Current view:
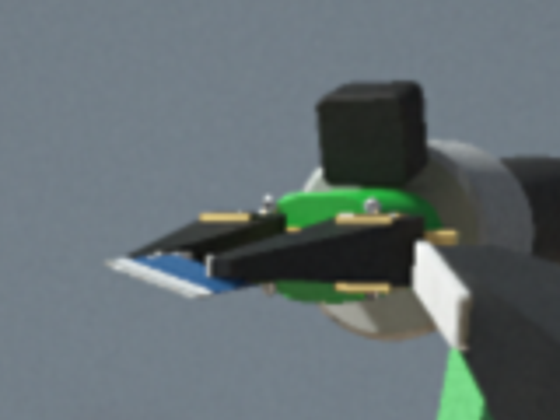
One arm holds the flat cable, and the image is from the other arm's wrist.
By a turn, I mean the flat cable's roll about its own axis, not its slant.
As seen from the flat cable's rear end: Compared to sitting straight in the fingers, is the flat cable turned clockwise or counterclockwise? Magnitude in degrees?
17 degrees counterclockwise
